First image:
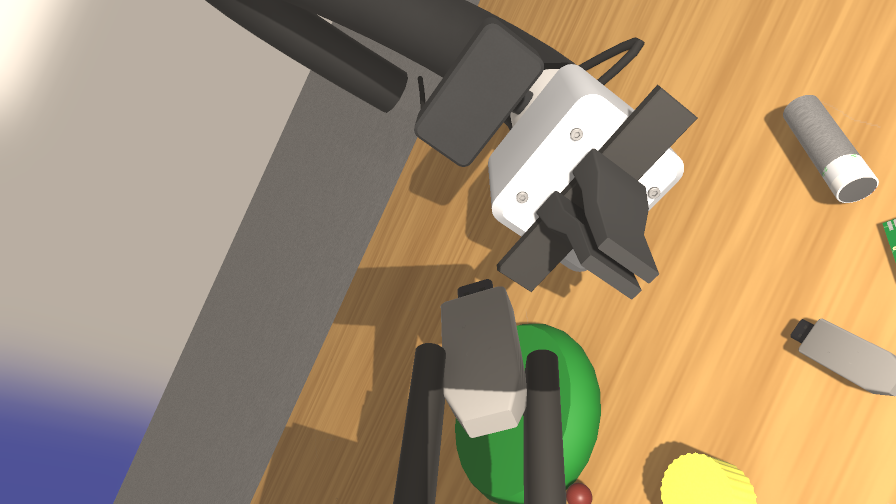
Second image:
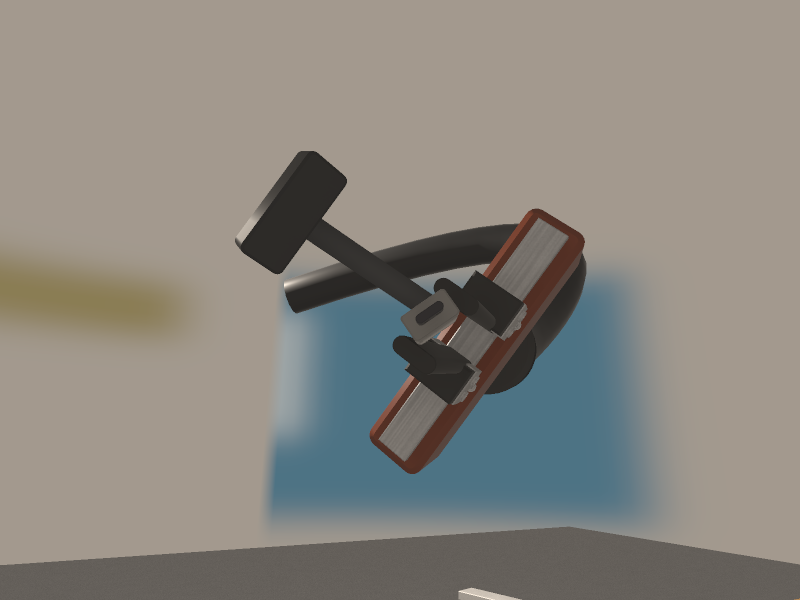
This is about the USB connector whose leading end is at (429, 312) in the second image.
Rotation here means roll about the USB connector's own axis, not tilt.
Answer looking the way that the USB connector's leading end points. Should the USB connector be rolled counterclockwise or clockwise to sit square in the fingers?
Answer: clockwise
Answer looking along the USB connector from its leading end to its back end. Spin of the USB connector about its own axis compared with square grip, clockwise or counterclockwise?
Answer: clockwise
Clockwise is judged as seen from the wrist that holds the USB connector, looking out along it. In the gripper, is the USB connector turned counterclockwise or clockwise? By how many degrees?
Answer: counterclockwise, 19.2°
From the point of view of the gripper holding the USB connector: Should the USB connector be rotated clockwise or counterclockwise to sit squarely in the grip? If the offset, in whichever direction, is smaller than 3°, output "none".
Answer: clockwise
